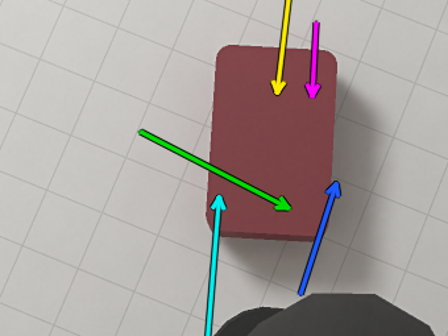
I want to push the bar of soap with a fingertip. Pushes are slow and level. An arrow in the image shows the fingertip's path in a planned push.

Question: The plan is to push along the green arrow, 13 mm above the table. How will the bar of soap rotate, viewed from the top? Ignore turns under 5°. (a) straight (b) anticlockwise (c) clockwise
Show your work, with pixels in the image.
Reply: The push goes from [141, 132] to [288, 207].
In the image, it goes mostly right.
The center of mass is at [271, 144].
The push's line passes below the center of mass.
Pushing right, below the center of mass, turns it counterclockwise.
Answer: b
